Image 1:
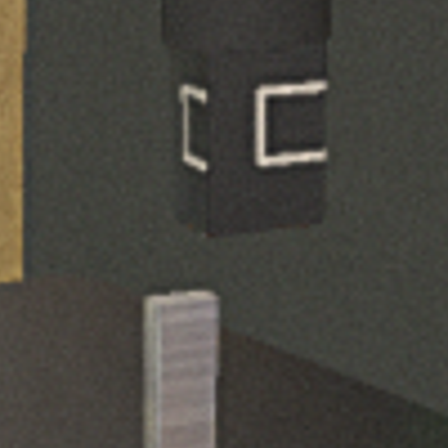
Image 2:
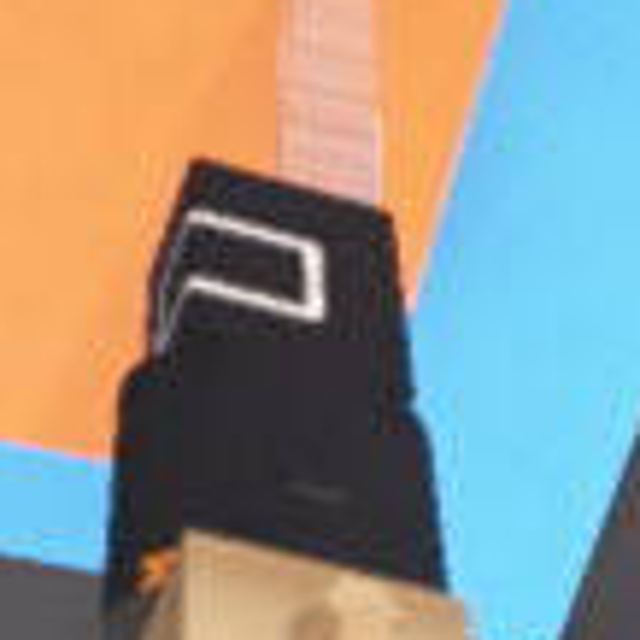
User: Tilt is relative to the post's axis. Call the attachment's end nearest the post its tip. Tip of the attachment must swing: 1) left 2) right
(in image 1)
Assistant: 1
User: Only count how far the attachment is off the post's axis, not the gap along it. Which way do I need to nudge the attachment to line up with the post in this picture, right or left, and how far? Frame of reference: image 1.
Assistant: Left, 7.1 mm
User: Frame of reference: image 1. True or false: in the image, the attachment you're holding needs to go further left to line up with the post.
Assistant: True
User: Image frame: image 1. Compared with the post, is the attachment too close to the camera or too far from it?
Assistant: Too close
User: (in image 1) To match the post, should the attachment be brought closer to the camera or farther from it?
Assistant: Farther
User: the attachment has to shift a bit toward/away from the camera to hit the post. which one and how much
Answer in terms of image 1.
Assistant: away, 2.7 mm
